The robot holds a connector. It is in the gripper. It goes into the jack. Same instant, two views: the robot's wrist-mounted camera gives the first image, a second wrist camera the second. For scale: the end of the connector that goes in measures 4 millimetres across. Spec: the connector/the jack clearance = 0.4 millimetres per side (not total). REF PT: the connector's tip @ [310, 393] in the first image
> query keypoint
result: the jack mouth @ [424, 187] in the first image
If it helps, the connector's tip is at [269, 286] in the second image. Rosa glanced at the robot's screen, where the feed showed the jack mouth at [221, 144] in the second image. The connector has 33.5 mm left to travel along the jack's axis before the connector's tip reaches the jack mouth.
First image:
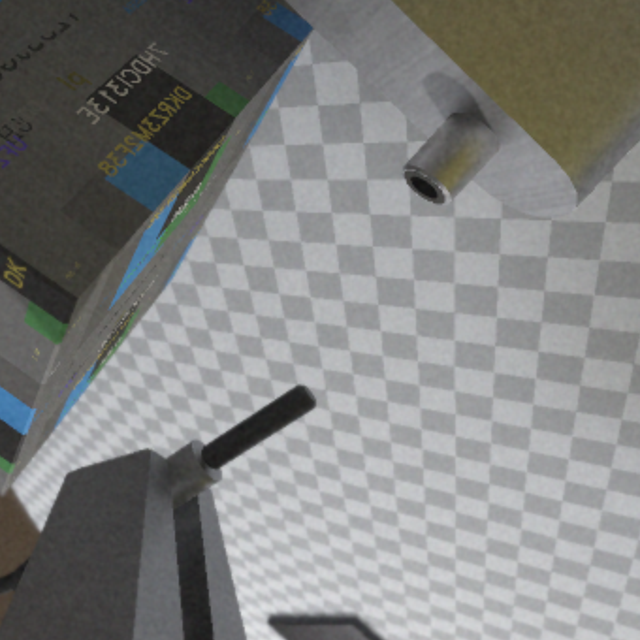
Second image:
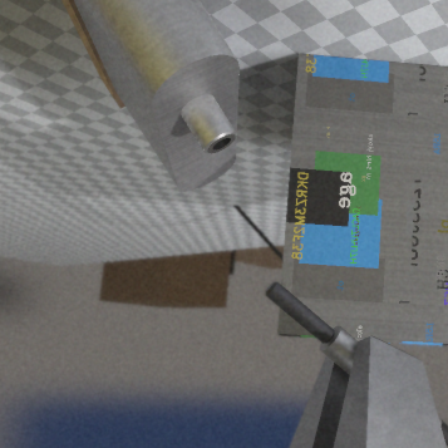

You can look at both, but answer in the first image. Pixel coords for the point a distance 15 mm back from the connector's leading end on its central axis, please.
[223, 449]

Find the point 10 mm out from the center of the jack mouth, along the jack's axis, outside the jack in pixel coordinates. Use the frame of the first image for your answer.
[375, 240]

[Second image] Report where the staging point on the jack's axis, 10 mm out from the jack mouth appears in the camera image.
[245, 181]

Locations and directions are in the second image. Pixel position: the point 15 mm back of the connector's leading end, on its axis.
[320, 329]

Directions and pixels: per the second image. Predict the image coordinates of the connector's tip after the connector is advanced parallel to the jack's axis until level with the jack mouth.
[183, 153]

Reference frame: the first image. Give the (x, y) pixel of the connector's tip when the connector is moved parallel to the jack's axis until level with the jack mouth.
[484, 206]

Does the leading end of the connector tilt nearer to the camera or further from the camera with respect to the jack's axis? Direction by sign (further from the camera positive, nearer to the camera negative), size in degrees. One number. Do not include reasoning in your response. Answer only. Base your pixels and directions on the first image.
-15

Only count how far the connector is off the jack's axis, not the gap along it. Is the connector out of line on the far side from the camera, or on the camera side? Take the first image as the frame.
On the camera side, 7 mm.

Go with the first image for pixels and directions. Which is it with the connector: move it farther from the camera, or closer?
Move it farther from the camera, 7 mm.

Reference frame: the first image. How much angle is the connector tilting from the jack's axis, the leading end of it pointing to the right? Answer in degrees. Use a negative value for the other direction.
+14

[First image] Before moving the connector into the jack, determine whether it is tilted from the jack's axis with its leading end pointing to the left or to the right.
right

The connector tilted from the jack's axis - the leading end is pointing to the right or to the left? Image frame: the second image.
left

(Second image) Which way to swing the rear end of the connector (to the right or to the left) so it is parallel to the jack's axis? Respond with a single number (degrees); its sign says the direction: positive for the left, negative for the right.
+16
